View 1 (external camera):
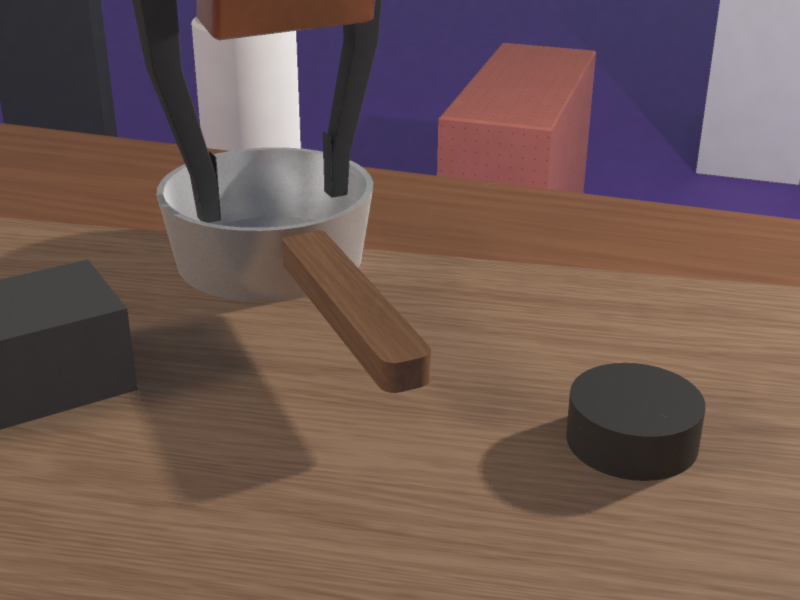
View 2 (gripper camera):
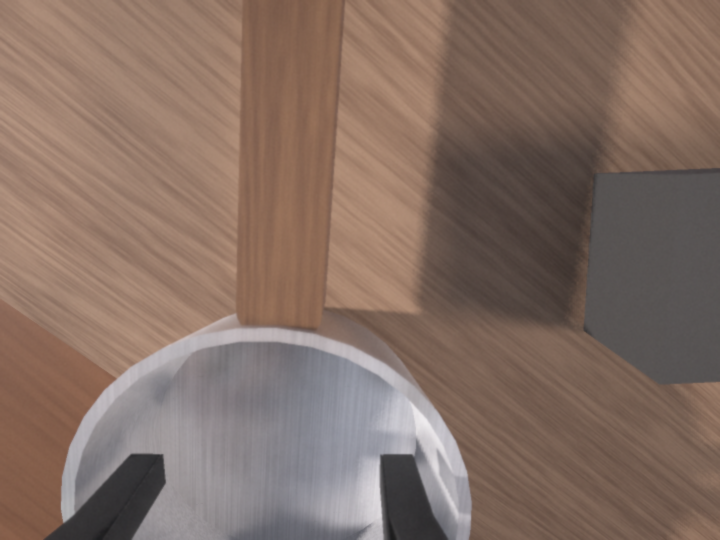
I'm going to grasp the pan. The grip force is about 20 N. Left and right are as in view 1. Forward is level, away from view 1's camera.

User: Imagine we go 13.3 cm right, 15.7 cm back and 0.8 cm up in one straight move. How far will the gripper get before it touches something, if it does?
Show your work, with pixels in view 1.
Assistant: Path of the gripper's tip: (274, 205) to (573, 350)
Height above the table: 3.5 cm to 4.3 cm
After 1.5 cm, a finger hits the pan at (364, 202).
Answer: About 1.5 cm
